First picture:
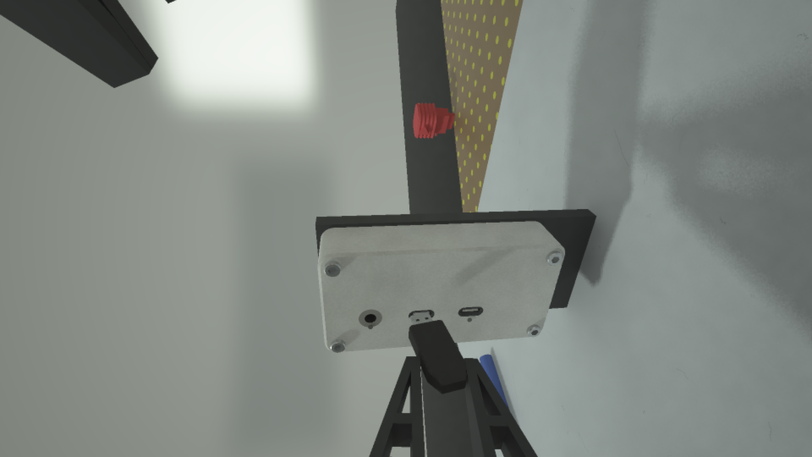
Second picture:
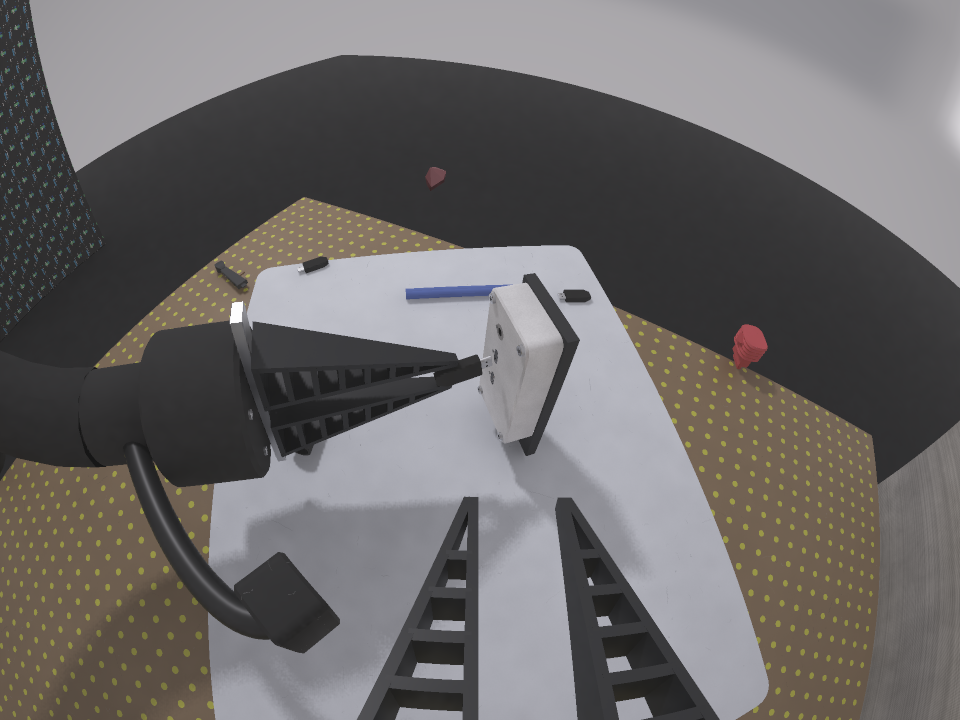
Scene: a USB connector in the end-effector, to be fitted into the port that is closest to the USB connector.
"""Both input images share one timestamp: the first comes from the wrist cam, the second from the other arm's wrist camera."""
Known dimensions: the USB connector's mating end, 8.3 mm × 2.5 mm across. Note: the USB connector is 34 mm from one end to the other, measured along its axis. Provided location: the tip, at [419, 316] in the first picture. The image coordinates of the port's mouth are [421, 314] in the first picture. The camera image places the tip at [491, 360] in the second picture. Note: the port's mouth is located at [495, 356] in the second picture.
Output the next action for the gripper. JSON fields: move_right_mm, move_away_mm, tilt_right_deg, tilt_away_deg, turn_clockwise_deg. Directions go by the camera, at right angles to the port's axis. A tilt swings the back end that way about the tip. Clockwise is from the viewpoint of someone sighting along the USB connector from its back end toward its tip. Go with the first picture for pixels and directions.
{"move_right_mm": 1.0, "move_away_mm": 3.9, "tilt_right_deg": -9, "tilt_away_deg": -2, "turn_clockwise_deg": 0}

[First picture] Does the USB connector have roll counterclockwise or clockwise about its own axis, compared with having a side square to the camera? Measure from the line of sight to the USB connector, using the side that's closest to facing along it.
clockwise
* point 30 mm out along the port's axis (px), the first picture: [437, 376]
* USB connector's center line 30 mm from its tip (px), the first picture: [449, 377]
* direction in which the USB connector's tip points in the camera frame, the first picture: [-0.30, -0.47, 0.83]
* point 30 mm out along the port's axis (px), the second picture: [446, 367]
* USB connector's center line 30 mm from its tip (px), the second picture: [441, 377]
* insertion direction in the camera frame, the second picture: [0.94, -0.21, 0.27]
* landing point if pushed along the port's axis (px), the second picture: [498, 358]
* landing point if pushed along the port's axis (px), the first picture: [417, 308]
